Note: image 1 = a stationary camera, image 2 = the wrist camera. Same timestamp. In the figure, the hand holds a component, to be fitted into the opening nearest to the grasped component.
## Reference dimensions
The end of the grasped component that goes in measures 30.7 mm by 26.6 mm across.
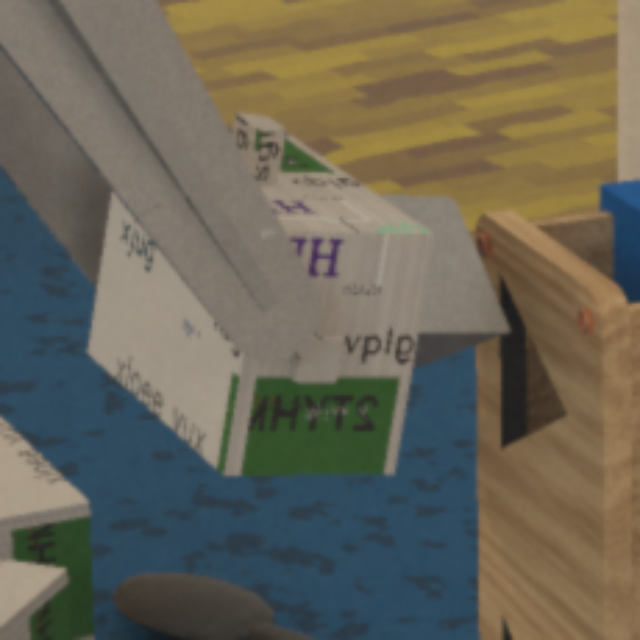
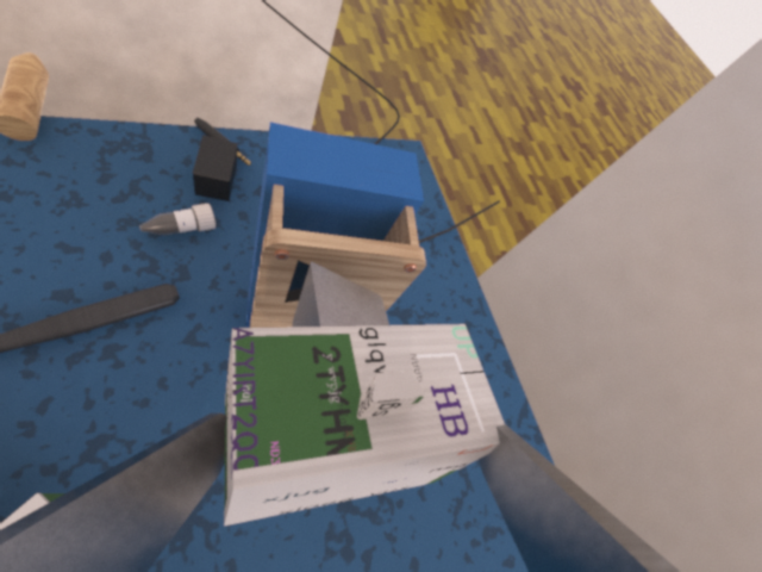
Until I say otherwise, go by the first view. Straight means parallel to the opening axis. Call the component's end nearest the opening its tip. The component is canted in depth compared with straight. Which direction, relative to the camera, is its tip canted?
Away from the camera
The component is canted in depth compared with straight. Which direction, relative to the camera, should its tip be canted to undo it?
Toward the camera
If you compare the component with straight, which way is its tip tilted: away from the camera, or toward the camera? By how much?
Away from the camera, 8 degrees
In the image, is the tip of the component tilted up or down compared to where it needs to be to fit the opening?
down
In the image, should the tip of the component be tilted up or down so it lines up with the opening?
up
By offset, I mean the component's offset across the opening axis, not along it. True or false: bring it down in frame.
True
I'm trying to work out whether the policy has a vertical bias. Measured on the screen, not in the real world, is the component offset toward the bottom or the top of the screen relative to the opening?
Top
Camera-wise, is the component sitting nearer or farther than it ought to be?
nearer
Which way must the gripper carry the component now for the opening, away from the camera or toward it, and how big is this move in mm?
Away from the camera, 5.9 mm.
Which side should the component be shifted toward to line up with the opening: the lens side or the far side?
the far side
